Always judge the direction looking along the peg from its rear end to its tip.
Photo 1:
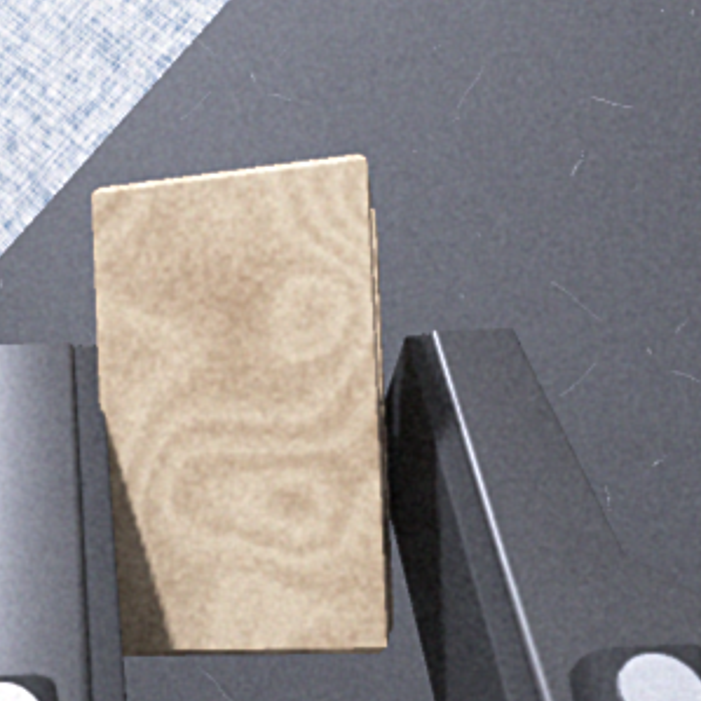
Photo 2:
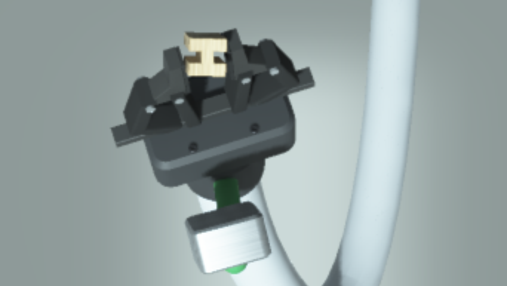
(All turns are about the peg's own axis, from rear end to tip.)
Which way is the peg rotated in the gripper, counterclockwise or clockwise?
counterclockwise
